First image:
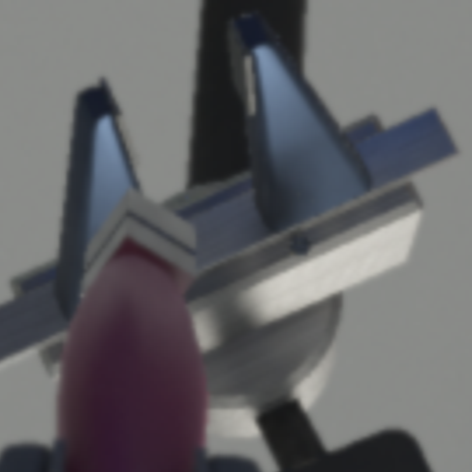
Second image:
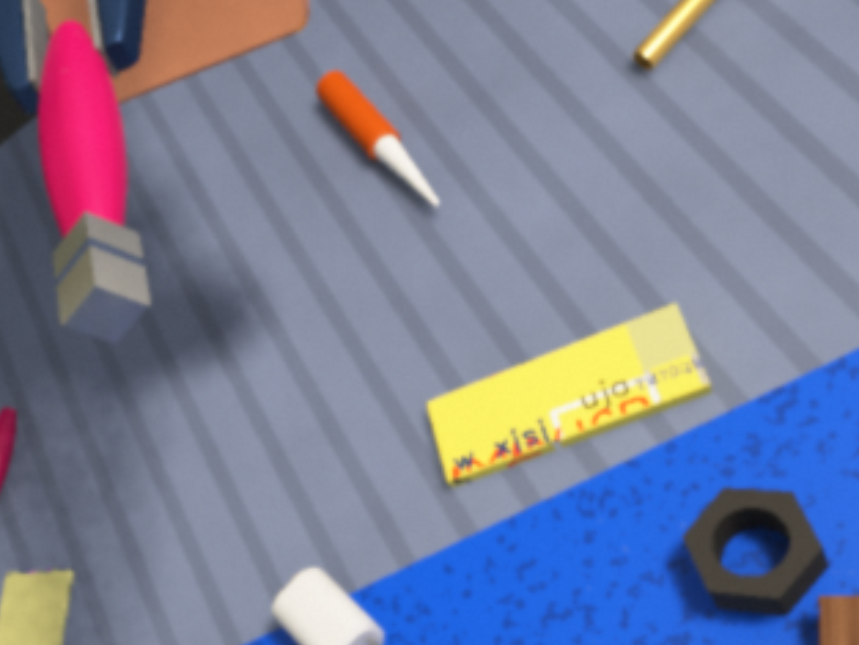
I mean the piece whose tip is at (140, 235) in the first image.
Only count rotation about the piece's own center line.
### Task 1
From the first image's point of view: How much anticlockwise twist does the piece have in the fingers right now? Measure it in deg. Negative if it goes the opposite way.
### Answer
-31
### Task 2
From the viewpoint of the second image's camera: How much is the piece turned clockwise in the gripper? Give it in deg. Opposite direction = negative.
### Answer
-31
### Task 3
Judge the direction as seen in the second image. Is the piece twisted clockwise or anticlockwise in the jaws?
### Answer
Anticlockwise
